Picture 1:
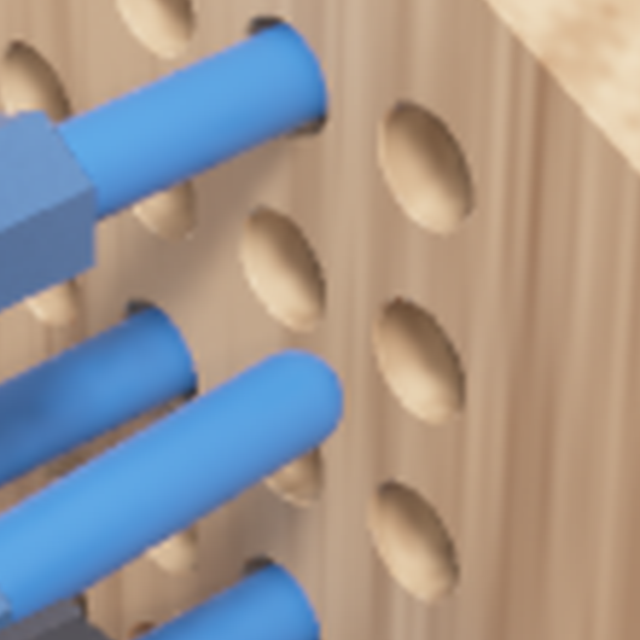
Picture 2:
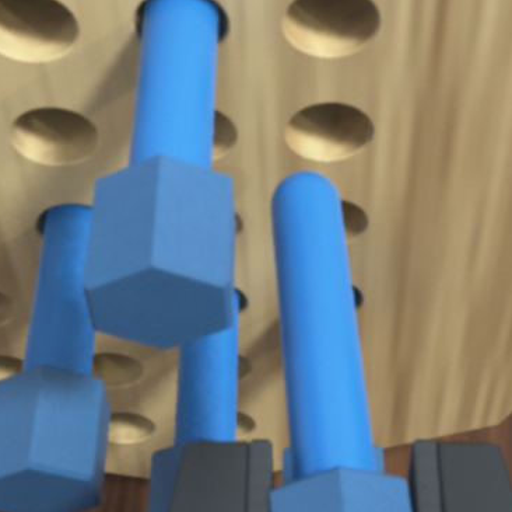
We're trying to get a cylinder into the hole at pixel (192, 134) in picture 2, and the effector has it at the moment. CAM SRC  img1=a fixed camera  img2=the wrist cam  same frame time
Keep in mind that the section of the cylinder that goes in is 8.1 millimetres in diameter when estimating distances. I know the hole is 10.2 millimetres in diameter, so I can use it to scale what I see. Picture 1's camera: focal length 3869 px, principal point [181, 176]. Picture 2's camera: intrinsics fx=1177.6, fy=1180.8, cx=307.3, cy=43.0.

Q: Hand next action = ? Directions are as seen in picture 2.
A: Tilt the cylinder's rear end 4° left, pivoting on its tip. Shift the cylinder 13 mm left. Then push it straight in.
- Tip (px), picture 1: [328, 380]
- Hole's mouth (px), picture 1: [282, 268]
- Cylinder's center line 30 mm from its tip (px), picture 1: [43, 552]
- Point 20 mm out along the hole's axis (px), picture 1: [90, 364]
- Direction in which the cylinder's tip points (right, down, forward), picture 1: [0.73, -0.40, 0.56]
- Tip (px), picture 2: [302, 178]
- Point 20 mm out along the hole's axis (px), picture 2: [183, 276]
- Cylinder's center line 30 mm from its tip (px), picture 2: [328, 419]
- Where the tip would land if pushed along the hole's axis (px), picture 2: [301, 136]
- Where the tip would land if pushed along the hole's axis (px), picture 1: [390, 348]
